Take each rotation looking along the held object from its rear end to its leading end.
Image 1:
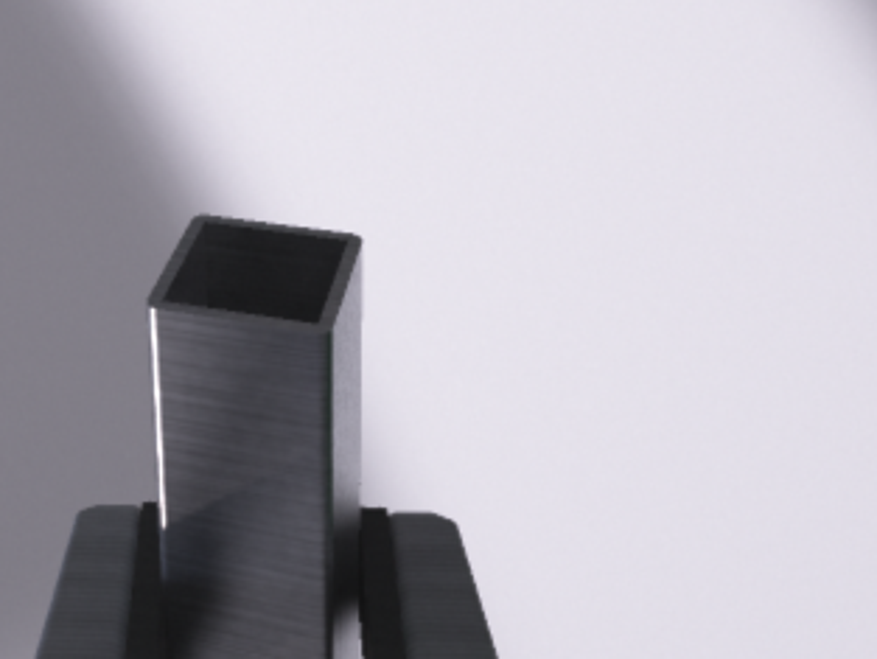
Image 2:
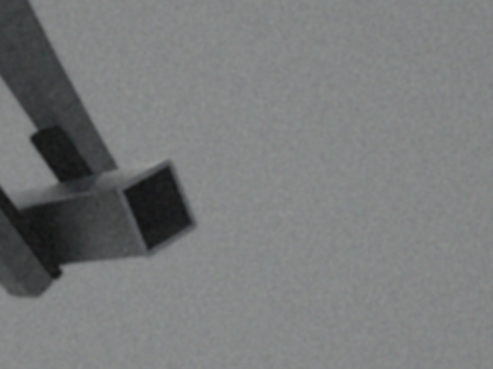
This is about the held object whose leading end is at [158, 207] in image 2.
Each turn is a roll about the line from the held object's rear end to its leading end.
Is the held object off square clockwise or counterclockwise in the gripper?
Counterclockwise
